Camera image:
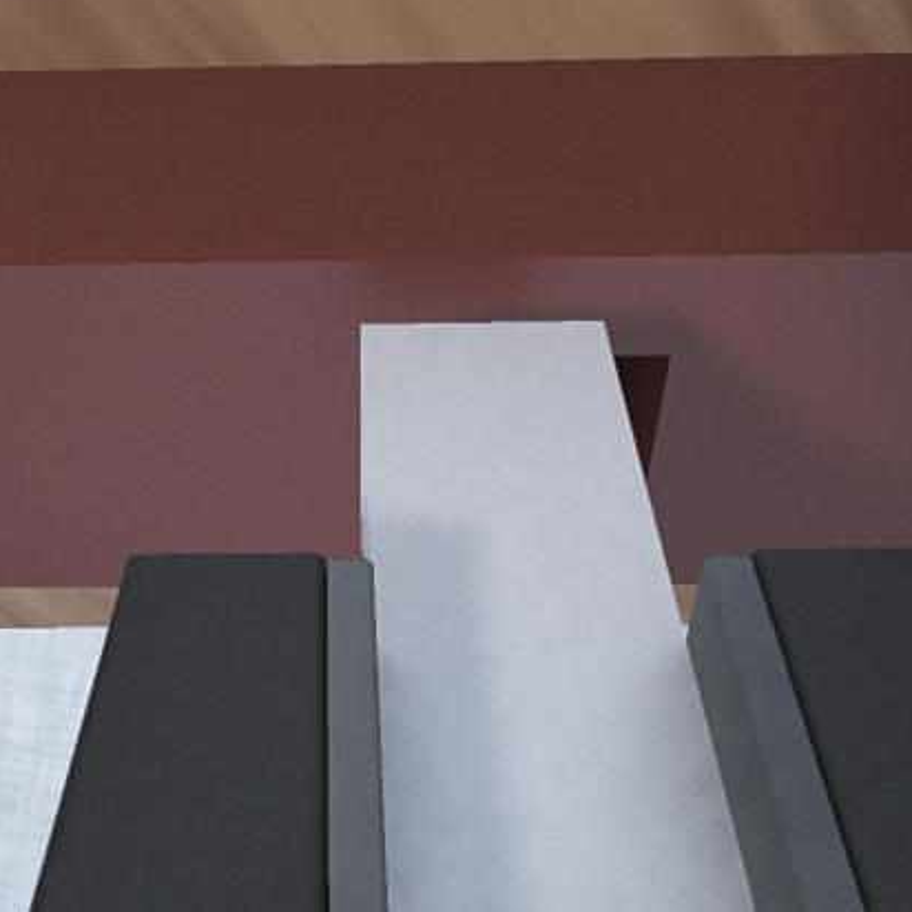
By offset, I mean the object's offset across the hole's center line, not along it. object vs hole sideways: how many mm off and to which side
4.2 mm, left

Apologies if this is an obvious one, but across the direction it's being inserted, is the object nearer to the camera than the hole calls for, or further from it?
nearer

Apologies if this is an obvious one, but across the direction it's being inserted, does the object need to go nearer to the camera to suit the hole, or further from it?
further

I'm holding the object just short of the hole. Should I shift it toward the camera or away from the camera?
I should shift it away from the camera.
